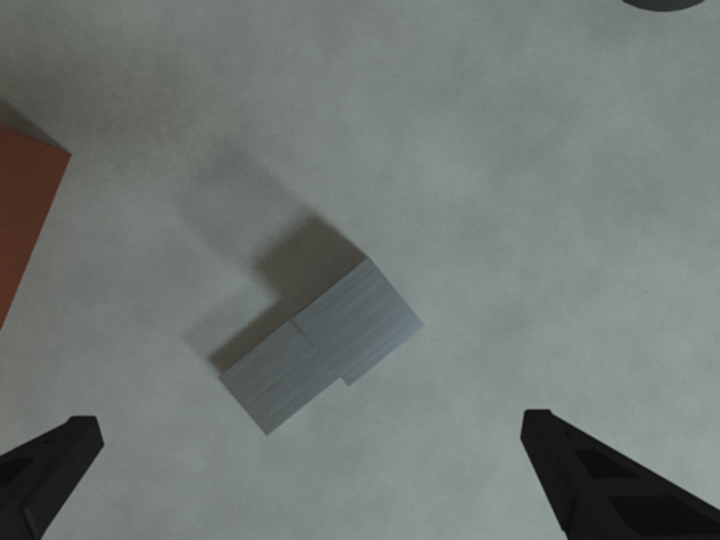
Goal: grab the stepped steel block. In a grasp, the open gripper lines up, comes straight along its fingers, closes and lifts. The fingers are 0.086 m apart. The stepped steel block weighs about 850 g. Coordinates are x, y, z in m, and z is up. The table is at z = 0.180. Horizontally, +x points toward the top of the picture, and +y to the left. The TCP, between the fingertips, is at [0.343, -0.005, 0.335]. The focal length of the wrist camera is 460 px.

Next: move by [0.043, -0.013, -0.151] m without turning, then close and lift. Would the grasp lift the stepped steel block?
No.

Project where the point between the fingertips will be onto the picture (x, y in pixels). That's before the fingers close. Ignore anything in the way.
[364, 237]

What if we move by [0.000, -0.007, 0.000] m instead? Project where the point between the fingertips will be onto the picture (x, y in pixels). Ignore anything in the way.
[343, 426]

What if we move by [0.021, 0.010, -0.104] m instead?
[312, 285]

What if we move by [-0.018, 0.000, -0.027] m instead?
[322, 455]

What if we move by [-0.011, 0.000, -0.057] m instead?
[329, 391]
